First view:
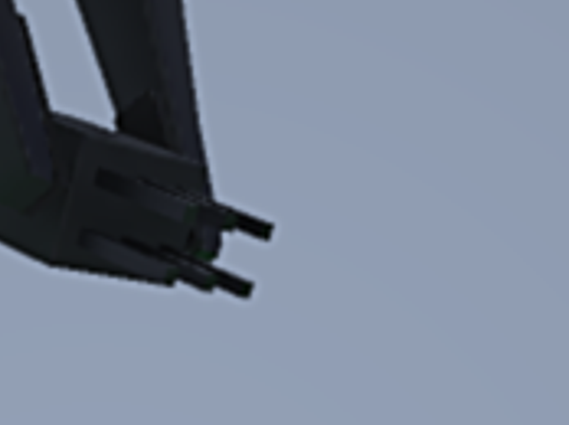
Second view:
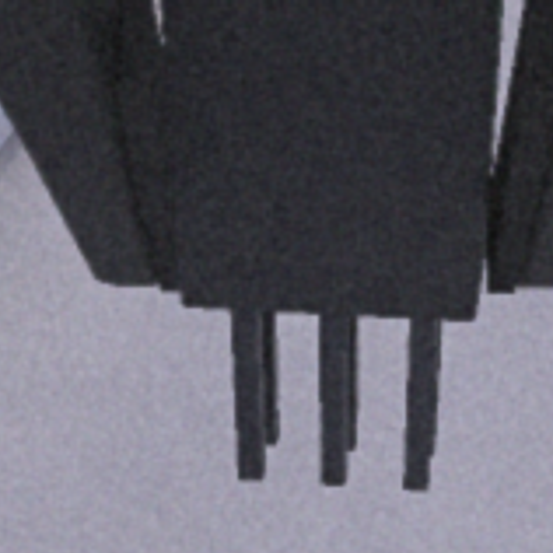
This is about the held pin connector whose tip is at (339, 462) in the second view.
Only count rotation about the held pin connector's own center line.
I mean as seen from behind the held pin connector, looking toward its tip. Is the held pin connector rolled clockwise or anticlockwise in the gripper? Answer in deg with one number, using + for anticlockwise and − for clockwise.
-7
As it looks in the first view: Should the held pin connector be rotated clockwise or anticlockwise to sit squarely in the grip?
clockwise
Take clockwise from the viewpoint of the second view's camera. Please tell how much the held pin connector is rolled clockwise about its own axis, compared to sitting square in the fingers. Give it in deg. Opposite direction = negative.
7
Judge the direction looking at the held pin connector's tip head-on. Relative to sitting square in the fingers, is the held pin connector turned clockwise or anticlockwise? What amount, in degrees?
anticlockwise, 7 degrees
